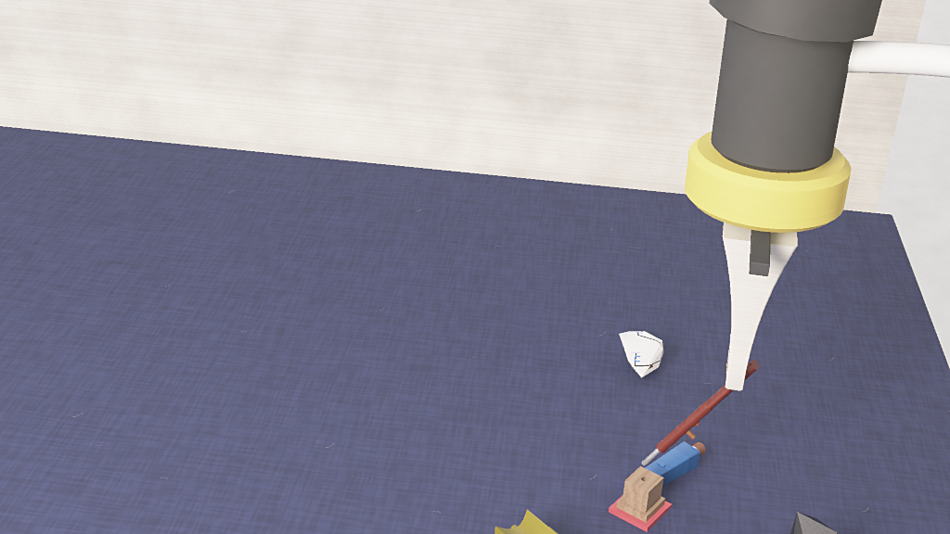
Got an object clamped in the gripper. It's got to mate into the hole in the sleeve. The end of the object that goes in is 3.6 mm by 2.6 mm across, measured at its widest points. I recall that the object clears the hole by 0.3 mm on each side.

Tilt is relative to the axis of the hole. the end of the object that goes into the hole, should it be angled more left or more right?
right
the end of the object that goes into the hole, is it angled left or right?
left
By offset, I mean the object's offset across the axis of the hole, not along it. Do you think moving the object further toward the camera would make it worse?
Yes
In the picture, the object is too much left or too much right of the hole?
Too much left
